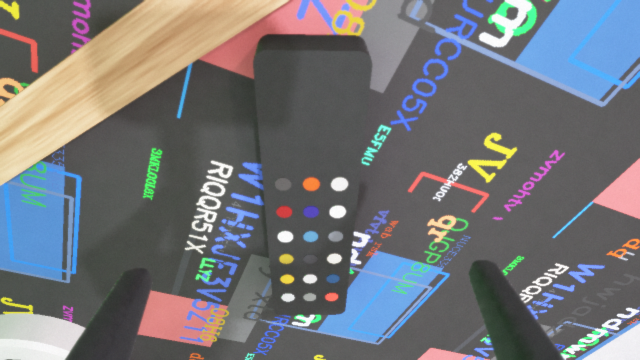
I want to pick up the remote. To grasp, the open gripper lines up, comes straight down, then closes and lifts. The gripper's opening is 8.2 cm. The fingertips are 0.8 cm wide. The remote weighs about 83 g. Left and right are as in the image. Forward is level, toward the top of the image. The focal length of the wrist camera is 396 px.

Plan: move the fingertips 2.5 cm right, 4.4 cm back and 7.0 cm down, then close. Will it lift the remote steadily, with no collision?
No.
